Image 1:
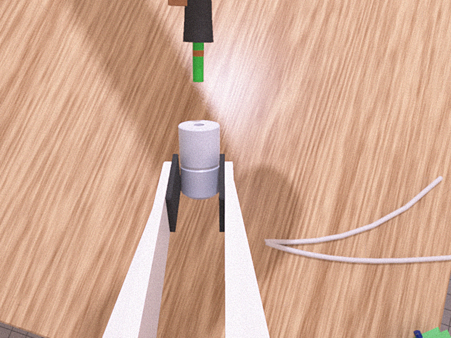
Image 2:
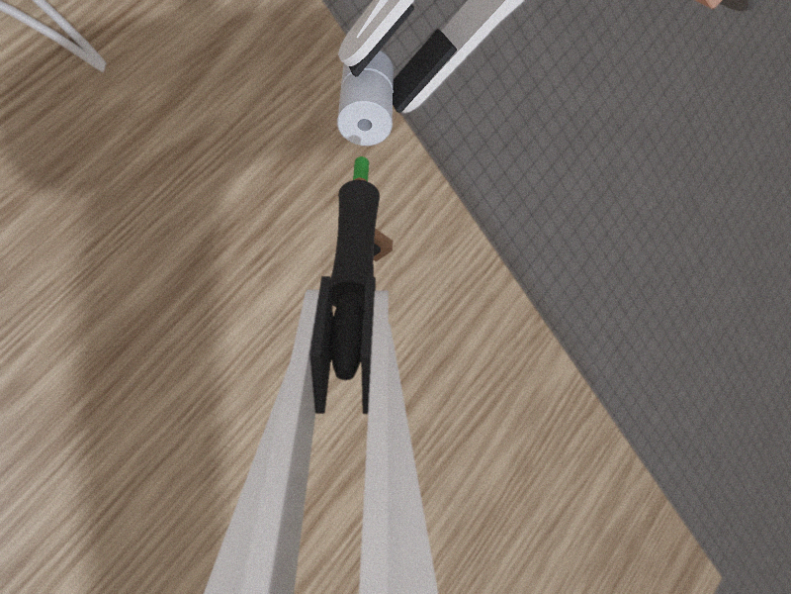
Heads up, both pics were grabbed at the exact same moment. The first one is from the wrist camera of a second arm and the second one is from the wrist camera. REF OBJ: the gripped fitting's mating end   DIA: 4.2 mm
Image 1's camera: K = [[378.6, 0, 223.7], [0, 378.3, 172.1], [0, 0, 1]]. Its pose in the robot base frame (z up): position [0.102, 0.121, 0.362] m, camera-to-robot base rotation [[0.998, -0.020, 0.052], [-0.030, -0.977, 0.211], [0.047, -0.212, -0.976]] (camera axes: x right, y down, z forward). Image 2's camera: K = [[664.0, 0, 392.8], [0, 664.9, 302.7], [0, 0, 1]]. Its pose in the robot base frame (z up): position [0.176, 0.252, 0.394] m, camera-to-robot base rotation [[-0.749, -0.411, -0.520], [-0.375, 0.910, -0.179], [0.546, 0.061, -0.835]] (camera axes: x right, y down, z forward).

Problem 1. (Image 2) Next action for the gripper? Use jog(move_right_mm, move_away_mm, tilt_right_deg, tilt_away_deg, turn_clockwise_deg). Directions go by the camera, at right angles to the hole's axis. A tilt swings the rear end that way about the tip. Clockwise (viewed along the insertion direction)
jog(0.1, 0.0, 1, 2, 0)
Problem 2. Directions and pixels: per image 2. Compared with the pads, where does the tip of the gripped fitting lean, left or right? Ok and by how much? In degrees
0.6° right
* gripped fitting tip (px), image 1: (198, 81)
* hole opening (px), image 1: (199, 124)
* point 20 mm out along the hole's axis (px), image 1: (197, 72)
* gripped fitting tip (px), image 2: (361, 162)
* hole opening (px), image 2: (364, 124)
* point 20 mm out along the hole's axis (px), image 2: (361, 170)
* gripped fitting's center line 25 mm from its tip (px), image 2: (356, 223)
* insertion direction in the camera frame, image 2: [0.02, -0.79, 0.61]
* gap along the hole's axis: 16.7 mm
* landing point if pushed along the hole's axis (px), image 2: (364, 124)
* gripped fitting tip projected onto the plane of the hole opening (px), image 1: (199, 124)
